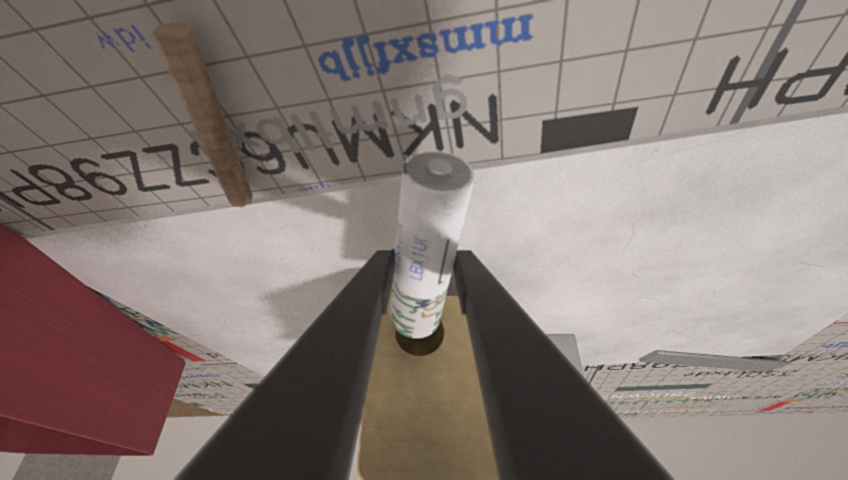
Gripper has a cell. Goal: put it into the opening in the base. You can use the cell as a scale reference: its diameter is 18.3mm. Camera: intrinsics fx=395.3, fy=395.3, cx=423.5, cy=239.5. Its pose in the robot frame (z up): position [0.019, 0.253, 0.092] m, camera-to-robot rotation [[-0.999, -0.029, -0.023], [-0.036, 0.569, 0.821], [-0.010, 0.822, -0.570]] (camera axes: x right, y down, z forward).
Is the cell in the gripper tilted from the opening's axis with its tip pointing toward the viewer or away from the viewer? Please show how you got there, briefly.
If it were straight, the cell would be seen about 24° from end-on
It's seen about 34° from end-on
Its back end leans 34 - 24 = 10° away from the viewer, so its tip points toward the viewer
=> toward
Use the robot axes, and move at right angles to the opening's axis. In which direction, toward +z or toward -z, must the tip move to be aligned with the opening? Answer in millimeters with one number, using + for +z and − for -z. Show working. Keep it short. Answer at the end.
Move to the right ≈ 2.0 mm, along [-1.00, 0.00, 0.03]
Move away from the viewer ≈ -0.2 mm, along [-0.03, 0.00, -1.00]
z: 2.0 × 0.03 + -0.2 × -1.0 = 0.3 mm
=> 0.3
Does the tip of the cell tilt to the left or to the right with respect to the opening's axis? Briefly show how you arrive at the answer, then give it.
Tip at (415, 316)
50 mm back along its center line: (431, 214)
If it were straight, that would be at (418, 239)
The difference has a component of 12.1 px to the right
At about 3.69 px/mm, that's 12.1 / 3.69 = 3.3 mm
Its back end leans asin(3.3 / 50) = 4° that way, so its tip points to the left
=> left
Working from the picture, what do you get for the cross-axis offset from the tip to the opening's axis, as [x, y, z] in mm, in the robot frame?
[-2.0, 0.0, 0.3]
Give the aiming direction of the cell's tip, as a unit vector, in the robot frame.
[0.07, 0.98, 0.18]
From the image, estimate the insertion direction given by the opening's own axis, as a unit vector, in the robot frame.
[0.00, 1.00, 0.00]
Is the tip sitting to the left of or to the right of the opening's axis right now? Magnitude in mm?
left, 2.0 mm
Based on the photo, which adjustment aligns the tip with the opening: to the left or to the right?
right
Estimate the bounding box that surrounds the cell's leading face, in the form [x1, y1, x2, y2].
[390, 296, 439, 338]
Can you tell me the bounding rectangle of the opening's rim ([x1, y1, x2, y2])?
[394, 308, 444, 356]
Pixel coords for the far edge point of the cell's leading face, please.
(416, 296)
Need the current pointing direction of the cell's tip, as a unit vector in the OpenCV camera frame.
[-0.11, 0.71, 0.70]
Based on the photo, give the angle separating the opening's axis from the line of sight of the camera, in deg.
22°
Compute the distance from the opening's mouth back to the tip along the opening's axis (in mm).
13.6 mm
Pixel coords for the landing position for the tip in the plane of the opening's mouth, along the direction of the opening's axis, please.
(414, 330)
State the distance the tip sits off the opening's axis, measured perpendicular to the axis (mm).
2.1 mm
